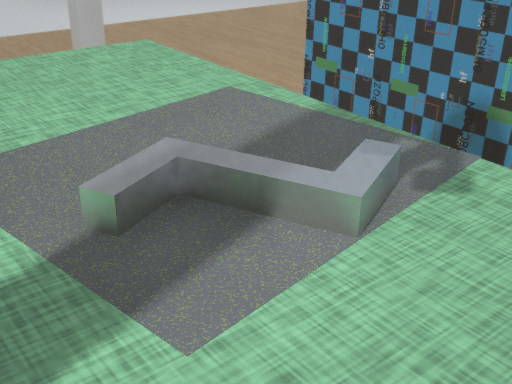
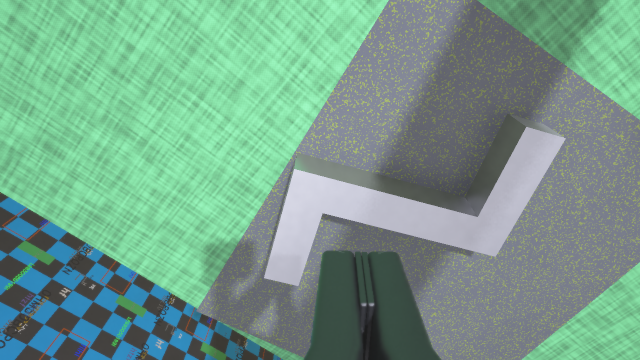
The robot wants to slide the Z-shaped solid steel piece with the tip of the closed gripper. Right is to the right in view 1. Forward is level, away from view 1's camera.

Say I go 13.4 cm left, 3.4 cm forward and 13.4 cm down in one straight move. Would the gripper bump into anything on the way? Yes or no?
No
